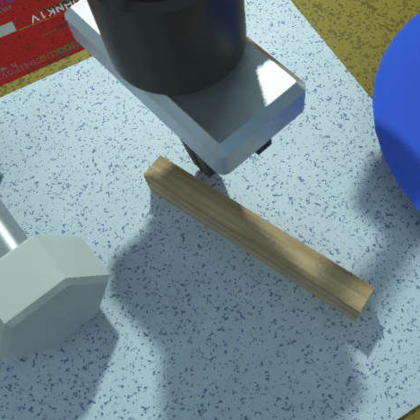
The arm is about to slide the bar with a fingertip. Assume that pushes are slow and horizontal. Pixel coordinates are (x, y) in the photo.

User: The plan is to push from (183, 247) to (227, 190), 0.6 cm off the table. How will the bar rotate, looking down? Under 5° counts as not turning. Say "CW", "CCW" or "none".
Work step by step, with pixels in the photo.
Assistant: In the photo, it goes mostly up.
The center of mass is at (253, 235).
The push's line passes left of the center of mass.
Pushing up, left of the center of mass, turns it clockwise.
Answer: CW
